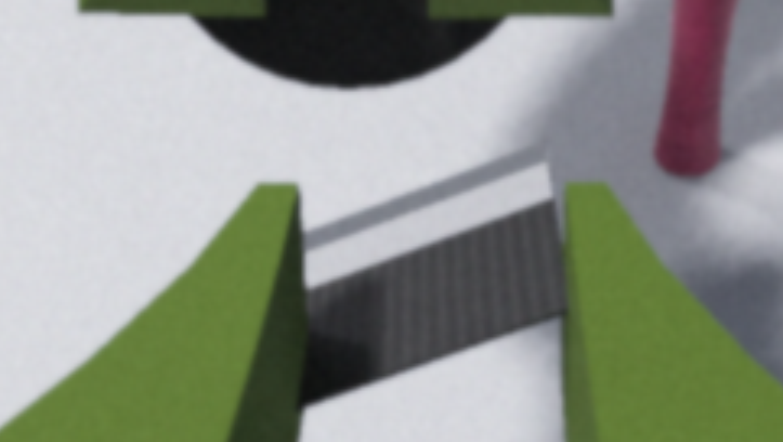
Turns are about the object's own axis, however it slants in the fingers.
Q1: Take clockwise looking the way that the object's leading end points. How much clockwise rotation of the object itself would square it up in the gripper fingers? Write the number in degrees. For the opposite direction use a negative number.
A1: 22
